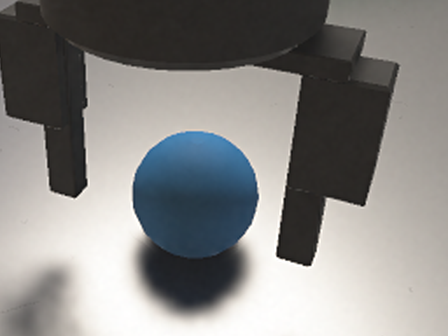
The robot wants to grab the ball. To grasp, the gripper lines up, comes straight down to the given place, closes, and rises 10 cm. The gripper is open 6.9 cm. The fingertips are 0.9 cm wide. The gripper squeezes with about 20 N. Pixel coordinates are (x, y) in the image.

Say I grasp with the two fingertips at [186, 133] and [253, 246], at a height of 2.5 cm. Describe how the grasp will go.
It's held firmly, and lifts cleanly.
